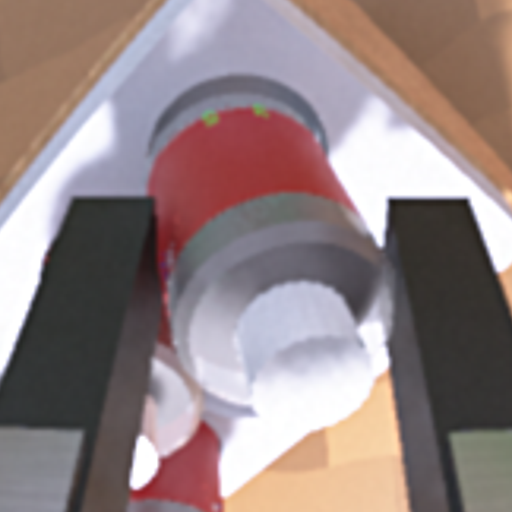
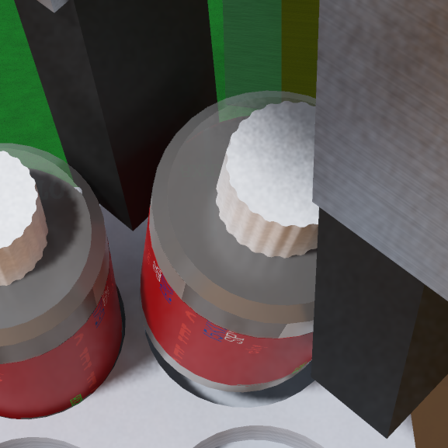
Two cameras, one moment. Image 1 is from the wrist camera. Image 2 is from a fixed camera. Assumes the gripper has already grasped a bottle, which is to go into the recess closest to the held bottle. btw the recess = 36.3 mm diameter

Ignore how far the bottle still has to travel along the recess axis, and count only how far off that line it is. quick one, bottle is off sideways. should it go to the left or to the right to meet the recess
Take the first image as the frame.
to the right

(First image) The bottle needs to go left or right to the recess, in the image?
Right

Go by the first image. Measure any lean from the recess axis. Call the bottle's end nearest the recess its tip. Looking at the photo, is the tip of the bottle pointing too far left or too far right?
It's pointing too far left.

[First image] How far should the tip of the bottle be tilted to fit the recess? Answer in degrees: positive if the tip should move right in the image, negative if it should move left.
+7°
